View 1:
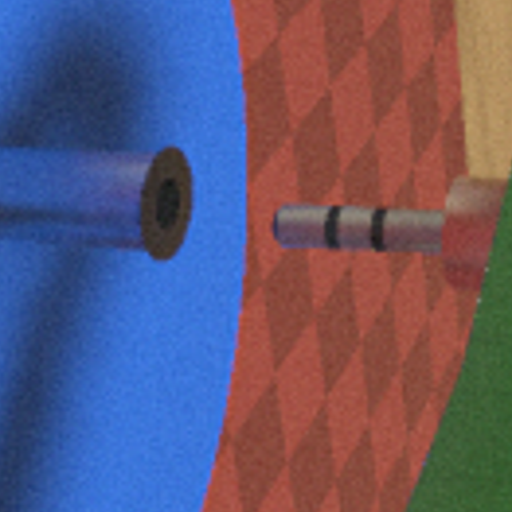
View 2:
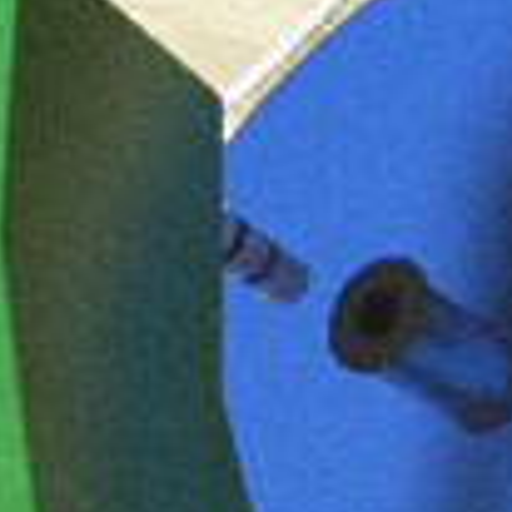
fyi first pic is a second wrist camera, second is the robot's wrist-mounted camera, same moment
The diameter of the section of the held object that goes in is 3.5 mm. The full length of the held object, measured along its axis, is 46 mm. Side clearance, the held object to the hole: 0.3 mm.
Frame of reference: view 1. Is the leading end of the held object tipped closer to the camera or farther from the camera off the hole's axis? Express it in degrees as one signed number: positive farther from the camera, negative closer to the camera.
-1
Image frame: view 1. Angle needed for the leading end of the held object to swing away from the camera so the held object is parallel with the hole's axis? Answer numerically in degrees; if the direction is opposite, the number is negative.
1
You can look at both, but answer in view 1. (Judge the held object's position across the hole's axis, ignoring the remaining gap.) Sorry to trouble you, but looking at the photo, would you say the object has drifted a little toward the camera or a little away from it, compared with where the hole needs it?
toward
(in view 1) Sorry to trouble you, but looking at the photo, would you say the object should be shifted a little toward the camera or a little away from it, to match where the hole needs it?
away
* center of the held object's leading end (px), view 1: (278, 225)
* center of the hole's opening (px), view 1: (167, 203)
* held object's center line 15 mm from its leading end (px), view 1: (470, 233)
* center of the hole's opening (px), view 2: (378, 314)
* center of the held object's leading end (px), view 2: (295, 287)
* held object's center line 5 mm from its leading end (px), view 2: (251, 257)
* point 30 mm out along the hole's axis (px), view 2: (110, 140)
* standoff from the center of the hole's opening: 9.4 mm
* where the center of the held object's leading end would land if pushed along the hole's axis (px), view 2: (372, 336)
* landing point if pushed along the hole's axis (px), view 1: (158, 216)
